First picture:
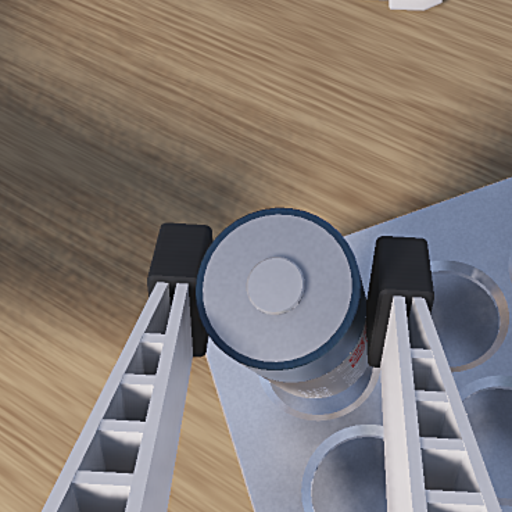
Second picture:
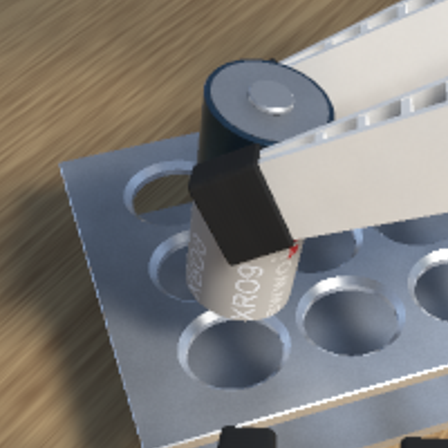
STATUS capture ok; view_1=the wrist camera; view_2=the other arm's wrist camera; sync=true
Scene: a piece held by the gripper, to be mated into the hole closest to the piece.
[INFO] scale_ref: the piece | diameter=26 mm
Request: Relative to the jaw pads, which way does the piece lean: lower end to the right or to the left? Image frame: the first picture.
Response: right
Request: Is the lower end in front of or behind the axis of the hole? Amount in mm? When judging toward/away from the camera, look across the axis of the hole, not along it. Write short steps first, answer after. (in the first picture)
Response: The first picture: lower end at (314, 338), hole at (318, 360)
The second picture: lower end at (238, 281), hole at (234, 346)
Let g be the gap along the axis, d the offset away from the first picture's camera, and s the offset to the right in the first picture
s ≈ 0.2 mm
In the first picture it looks 4.8 mm out along the axis: 0.37 g + 0.93 d = 4.8
In the second picture it looks 15.5 mm out along the axis: 0.68 g - 0.02 d + 0.74 s = 15.5
Solving: g = 22.5 mm, d = -3.8 mm
=> in front, 3.8 mm
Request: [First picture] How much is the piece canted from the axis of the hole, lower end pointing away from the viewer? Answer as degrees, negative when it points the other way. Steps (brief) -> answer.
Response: Lower end at (314, 338)
50 mm back along its center line: (276, 286)
If it were straight, that would be at (286, 216)
The difference has a component of 61.1 px toward the viewer
At about 5.51 px/mm, that's 61.1 / 5.51 = 11.1 mm
Its back end leans asin(11.1 / 50) = 13° that way, so its lower end points away from the viewer
=> 13
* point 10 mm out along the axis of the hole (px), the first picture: (315, 345)
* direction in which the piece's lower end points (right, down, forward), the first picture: [0.13, 0.21, 0.97]
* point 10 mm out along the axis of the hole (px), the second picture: (229, 320)
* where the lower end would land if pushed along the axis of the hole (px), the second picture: (248, 343)
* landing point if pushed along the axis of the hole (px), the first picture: (323, 374)
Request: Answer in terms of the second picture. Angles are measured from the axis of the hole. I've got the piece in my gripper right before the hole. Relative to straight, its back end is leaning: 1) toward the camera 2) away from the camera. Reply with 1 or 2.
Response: 1
